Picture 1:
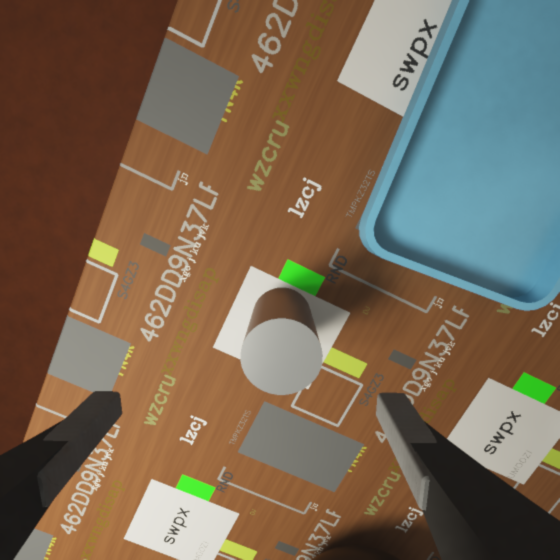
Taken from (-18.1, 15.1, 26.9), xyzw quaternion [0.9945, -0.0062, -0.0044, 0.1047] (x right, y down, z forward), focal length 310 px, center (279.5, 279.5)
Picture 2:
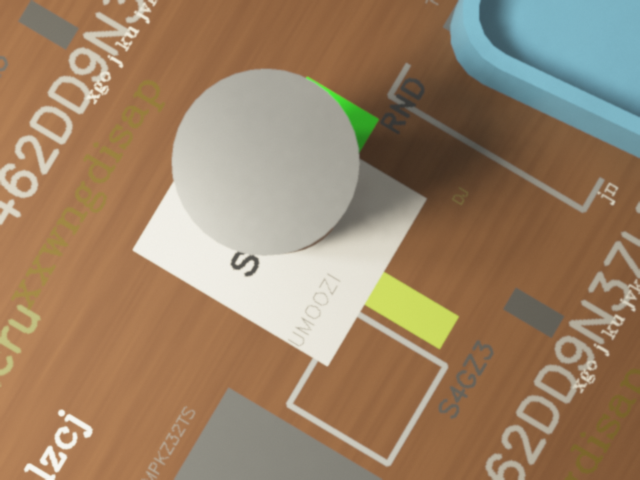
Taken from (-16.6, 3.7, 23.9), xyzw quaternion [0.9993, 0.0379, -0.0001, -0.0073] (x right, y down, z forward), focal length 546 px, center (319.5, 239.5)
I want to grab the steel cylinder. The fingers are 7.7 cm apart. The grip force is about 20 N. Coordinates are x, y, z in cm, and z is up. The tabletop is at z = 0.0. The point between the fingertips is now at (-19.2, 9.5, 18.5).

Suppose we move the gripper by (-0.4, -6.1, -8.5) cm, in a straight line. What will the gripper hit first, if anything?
Nothing

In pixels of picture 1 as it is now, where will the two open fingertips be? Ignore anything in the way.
(197, 409) and (323, 410)
